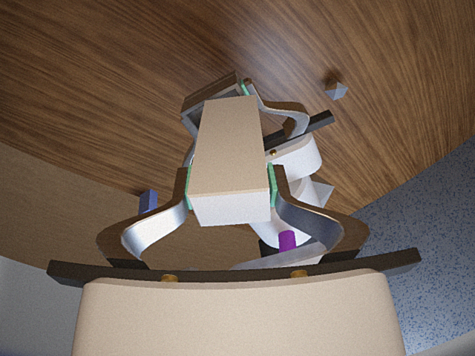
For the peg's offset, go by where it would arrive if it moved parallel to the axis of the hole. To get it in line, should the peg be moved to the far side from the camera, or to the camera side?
To the far side from the camera, 4.9 mm.
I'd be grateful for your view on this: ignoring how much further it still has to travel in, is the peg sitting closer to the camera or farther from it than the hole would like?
closer
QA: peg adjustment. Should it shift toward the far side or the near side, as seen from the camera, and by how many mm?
Far side, 4.9 mm
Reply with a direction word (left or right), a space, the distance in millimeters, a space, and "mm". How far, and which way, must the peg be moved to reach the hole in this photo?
left 7.3 mm
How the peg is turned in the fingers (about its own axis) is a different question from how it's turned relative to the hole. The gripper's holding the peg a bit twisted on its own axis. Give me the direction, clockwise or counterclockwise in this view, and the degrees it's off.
Counterclockwise, 7°
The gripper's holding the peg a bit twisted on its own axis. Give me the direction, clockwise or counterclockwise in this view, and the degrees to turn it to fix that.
Clockwise, 7°
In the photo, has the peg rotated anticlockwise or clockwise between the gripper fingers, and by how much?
It has rotated 7° anticlockwise between the fingers.
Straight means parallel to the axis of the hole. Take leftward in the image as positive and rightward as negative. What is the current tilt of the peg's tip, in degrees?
-2°
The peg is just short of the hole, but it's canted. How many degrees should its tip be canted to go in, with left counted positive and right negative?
+2°
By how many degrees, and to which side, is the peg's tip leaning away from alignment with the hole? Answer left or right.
2 degrees, right
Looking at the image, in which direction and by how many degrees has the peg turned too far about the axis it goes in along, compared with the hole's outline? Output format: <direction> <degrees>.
clockwise 21
